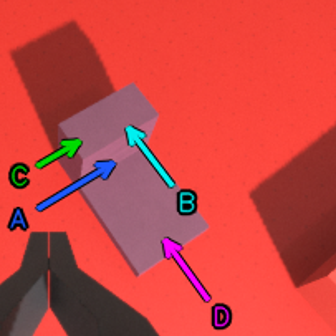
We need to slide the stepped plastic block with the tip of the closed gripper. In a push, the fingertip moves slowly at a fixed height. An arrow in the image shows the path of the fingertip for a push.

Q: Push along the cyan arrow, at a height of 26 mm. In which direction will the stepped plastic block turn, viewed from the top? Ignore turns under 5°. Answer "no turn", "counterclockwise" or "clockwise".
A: counterclockwise
